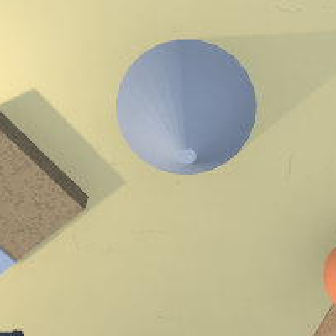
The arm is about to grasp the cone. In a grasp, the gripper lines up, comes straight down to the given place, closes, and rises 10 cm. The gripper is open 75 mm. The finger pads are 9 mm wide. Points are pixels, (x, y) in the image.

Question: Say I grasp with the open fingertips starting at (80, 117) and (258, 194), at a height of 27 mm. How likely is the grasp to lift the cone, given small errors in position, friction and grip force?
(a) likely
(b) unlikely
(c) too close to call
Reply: c
